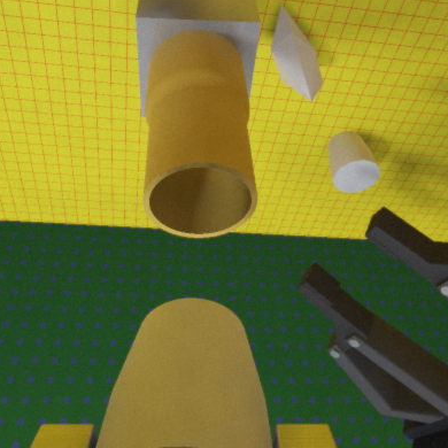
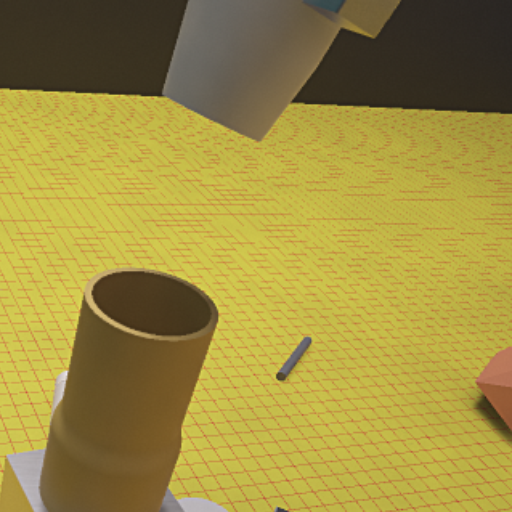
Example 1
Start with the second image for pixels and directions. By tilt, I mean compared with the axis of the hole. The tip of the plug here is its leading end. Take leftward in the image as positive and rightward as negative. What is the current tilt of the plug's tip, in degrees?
12.0°
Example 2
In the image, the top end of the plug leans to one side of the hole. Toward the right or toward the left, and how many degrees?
Toward the right, 12.0°
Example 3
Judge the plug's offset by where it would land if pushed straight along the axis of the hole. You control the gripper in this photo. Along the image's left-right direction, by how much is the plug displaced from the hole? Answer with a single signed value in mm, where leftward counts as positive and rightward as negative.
-2.0 mm
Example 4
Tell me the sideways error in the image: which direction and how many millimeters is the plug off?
Right, 2.0 mm
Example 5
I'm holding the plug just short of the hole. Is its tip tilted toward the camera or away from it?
Toward the camera.
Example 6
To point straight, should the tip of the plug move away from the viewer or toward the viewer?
away
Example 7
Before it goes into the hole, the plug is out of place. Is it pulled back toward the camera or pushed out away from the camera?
Pushed out
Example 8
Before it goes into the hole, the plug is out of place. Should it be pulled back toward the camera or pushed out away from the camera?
Pulled back
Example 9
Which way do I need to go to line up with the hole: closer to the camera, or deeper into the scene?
Closer to the camera.
